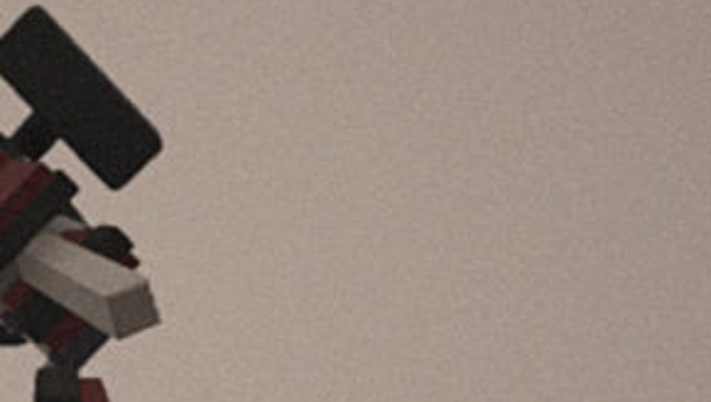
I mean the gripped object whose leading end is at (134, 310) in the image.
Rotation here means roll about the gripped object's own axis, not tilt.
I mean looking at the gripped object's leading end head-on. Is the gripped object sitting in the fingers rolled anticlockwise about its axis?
No
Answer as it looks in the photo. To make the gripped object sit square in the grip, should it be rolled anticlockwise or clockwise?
Anticlockwise
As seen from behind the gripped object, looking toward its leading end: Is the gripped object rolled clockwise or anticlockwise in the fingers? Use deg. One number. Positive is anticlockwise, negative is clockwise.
+25
